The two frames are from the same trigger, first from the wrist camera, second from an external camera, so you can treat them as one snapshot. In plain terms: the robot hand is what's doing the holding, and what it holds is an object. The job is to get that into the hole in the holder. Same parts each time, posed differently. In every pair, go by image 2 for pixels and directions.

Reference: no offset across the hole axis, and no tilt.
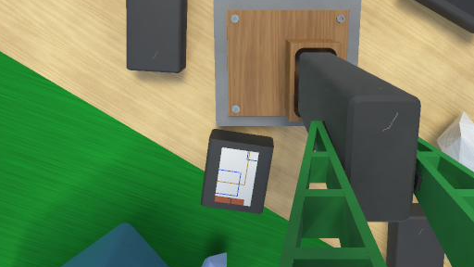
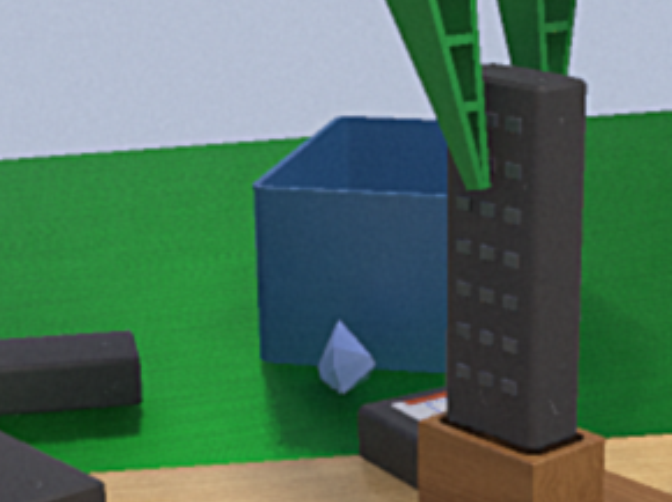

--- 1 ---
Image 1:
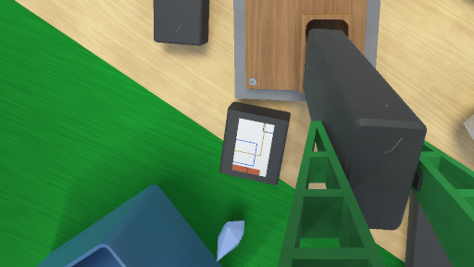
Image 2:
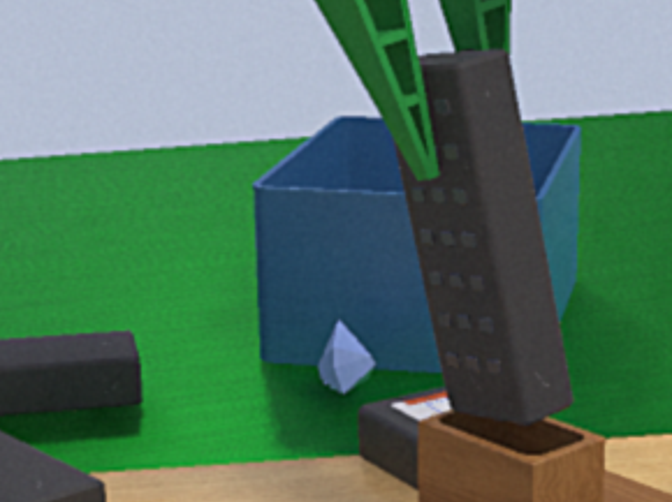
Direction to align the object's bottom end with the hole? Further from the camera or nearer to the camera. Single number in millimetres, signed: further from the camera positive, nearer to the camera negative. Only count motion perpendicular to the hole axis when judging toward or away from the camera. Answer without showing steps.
-3
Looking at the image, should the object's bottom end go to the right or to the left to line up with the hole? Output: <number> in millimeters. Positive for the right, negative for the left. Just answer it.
0
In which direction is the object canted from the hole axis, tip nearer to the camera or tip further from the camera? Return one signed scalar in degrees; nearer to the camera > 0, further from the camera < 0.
2
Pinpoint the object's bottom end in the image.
[511, 408]
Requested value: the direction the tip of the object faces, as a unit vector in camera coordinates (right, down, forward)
[0.18, 0.93, 0.33]
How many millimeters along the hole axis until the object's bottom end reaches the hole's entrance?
5 mm
